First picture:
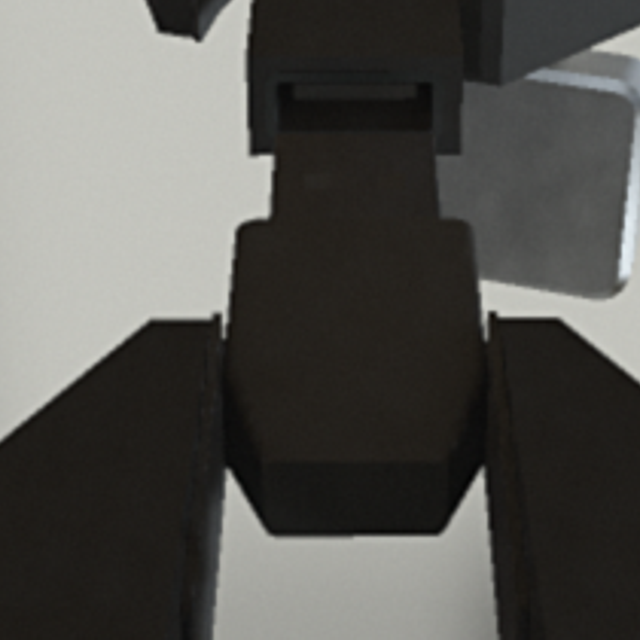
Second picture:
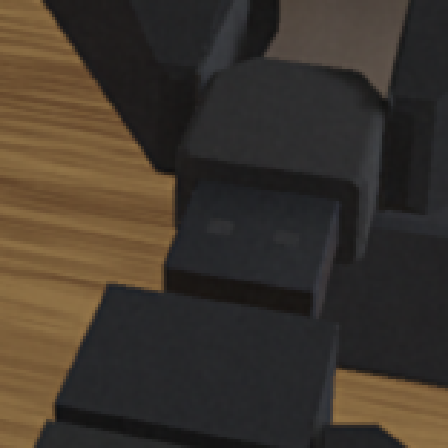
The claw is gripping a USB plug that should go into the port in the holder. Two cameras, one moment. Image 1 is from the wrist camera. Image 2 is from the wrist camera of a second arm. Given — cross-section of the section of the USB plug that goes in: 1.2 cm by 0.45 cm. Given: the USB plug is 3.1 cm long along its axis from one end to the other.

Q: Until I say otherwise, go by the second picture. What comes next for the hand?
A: It's lined up and straight, so push it straight in.
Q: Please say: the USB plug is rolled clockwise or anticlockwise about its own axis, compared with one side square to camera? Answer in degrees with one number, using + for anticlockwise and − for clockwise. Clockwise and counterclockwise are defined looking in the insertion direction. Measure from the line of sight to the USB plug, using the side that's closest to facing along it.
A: -13
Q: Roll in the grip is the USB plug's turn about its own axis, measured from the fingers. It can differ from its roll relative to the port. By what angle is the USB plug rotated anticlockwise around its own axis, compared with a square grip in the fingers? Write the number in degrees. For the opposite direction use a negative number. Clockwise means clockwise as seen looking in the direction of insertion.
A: 0
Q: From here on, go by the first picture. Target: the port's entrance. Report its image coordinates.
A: (354, 106)
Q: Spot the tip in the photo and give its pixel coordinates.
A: (354, 156)
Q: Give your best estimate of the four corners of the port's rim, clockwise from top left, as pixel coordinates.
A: (275, 81), (433, 81), (432, 131), (276, 132)
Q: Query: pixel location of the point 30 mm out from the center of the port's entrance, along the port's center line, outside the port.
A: (355, 399)
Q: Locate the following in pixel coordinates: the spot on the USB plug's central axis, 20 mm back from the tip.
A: (355, 353)
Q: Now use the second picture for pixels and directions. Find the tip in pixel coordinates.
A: (237, 301)
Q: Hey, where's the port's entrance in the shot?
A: (220, 353)
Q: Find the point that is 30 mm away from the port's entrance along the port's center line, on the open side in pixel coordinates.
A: (292, 134)
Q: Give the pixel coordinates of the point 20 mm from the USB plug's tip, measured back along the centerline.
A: (284, 157)
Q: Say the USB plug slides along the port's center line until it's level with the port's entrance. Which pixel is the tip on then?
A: (220, 353)
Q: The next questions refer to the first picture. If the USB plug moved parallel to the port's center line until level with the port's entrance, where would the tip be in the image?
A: (354, 106)
